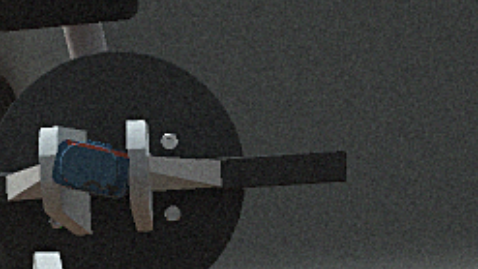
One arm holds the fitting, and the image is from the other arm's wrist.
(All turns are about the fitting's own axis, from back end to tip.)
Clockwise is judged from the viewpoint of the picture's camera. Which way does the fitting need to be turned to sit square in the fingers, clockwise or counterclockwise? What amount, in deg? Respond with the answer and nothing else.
counterclockwise, 16 degrees
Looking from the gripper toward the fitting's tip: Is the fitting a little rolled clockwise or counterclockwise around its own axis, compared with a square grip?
counterclockwise
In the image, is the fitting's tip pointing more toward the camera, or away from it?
toward
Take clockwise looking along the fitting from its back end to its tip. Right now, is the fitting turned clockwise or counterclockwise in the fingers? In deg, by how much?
counterclockwise, 16 degrees
